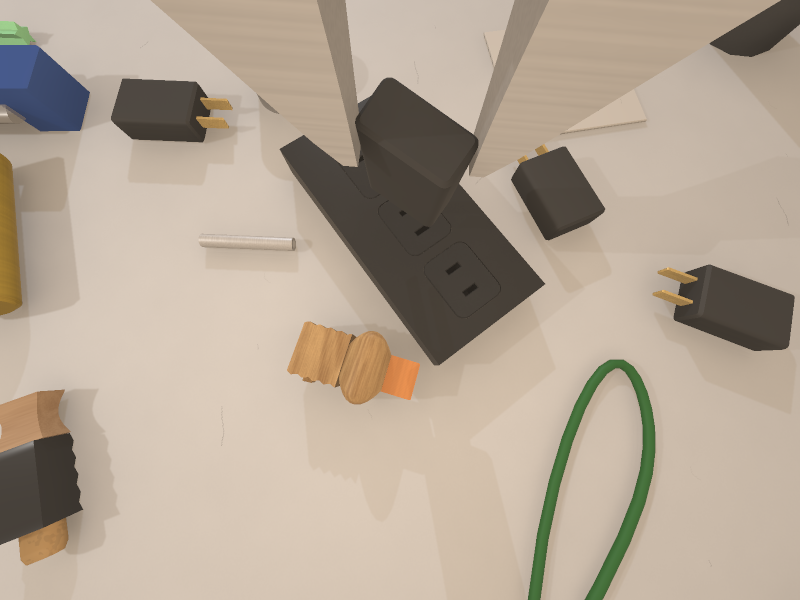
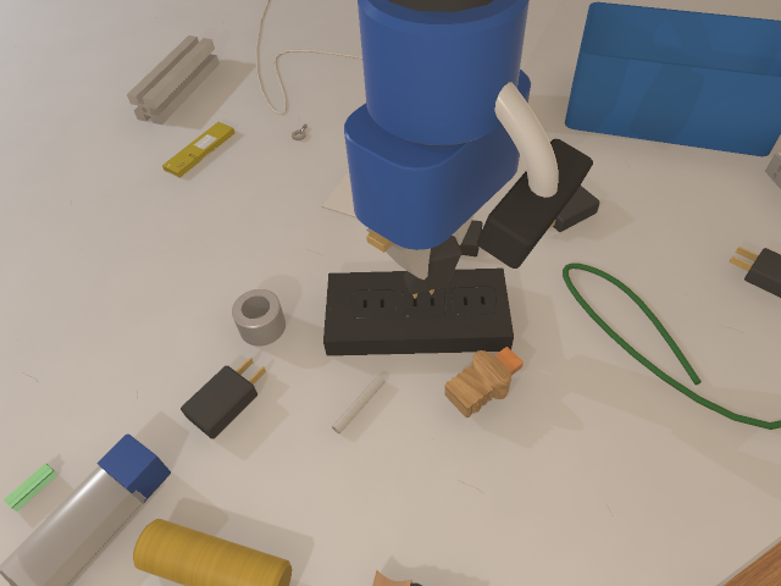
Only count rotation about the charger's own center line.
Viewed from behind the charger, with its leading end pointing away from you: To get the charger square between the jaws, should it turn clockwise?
No
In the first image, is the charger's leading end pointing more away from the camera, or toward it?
Away
